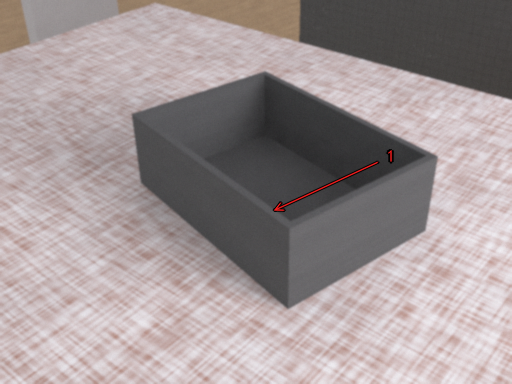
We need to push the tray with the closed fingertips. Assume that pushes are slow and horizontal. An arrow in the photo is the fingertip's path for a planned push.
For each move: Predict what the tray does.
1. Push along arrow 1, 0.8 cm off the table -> It slides, and turns clockwise by about 15° (seen from above).
